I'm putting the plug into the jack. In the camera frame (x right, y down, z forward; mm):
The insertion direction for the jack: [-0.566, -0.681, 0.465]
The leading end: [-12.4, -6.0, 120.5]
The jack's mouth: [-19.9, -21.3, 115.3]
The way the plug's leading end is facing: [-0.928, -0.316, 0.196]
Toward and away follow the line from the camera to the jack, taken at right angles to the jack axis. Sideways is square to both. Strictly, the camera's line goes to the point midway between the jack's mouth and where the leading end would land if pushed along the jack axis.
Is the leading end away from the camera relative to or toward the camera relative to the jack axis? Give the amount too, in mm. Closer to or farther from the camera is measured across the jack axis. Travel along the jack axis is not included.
Away, 12.4 mm
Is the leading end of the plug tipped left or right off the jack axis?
Left
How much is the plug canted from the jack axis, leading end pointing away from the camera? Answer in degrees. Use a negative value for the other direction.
-13.2
